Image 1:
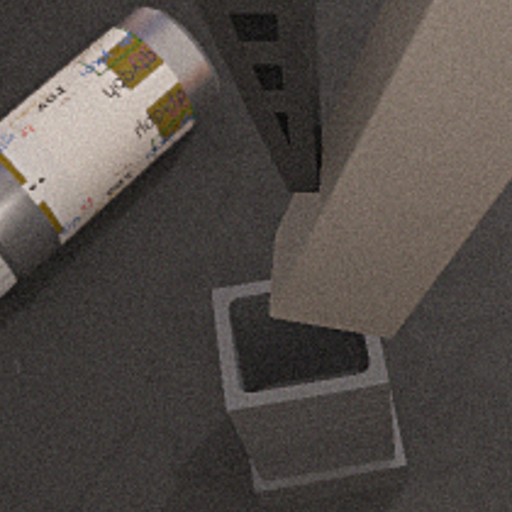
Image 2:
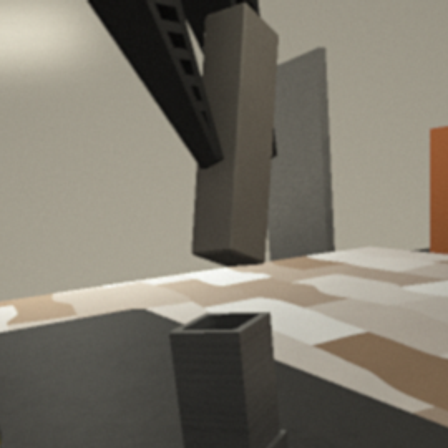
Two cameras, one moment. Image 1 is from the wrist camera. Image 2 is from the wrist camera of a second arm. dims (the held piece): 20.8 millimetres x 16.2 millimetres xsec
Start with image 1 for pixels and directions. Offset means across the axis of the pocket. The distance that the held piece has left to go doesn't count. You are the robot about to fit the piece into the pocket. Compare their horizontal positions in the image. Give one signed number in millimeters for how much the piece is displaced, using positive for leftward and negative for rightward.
-7.6 mm

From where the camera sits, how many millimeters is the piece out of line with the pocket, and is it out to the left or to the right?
7.6 mm, to the right

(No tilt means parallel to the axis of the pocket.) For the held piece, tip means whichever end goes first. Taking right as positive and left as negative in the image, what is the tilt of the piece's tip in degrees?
-21°

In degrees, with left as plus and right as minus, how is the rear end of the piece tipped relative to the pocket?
-21°

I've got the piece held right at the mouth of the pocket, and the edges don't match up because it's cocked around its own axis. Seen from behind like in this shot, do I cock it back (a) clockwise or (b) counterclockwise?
b
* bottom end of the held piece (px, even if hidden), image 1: [332, 286]
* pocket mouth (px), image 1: [297, 335]
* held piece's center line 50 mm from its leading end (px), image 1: [445, 96]
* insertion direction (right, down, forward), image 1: [0.00, 0.59, 0.81]
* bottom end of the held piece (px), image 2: [228, 260]
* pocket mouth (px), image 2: [221, 321]
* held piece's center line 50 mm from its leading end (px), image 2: [237, 109]
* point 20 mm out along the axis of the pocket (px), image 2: [215, 260]
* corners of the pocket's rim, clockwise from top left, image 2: [179, 330], [210, 314], [261, 313], [234, 330]
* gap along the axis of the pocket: 18.9 mm
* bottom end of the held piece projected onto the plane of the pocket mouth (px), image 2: [234, 316]
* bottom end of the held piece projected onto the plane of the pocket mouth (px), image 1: [340, 334]

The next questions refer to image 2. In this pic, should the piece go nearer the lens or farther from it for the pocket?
Nearer

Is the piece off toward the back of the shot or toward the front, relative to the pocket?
Toward the back

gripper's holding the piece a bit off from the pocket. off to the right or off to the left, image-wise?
to the right

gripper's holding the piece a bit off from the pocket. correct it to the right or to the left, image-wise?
to the left
